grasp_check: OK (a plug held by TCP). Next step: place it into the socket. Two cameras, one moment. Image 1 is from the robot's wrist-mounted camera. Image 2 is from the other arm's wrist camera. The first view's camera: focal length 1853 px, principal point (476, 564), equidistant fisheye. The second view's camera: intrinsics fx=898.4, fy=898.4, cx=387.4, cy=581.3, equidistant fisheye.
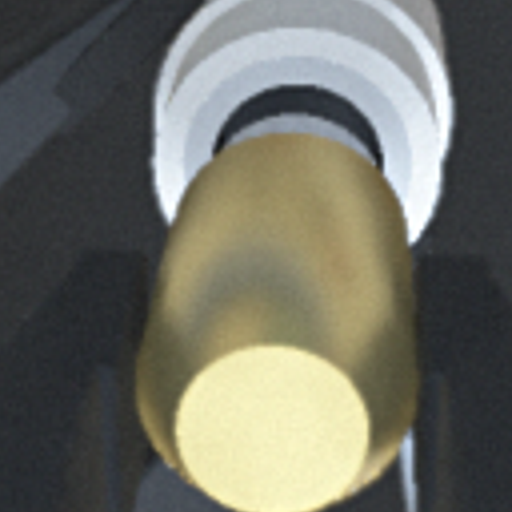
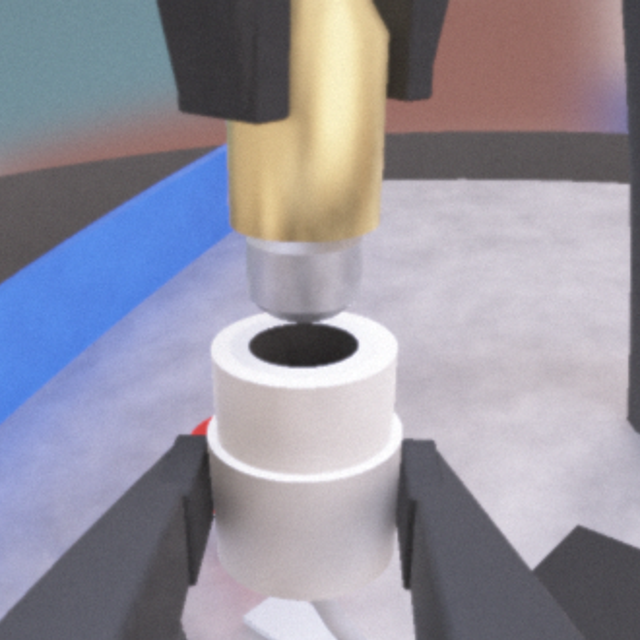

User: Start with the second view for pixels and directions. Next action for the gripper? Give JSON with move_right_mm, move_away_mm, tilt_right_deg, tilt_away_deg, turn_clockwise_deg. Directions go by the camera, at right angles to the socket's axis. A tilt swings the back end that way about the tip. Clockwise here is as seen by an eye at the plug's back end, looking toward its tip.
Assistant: {"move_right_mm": -0.1, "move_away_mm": 0.0, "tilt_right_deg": 0, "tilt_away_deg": 0, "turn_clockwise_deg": 0}
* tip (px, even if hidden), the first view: (295, 189)
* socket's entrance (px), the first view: (297, 165)
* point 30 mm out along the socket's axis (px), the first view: (285, 290)
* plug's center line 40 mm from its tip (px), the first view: (277, 378)
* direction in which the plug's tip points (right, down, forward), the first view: [-0.05, -0.54, 0.84]
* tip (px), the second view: (304, 307)
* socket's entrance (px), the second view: (303, 344)
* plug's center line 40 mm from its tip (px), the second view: (306, 43)
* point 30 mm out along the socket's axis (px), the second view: (304, 155)
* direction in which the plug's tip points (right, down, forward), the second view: [-0.04, 0.77, 0.64]
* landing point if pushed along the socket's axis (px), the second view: (304, 344)
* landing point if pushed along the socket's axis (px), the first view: (297, 166)
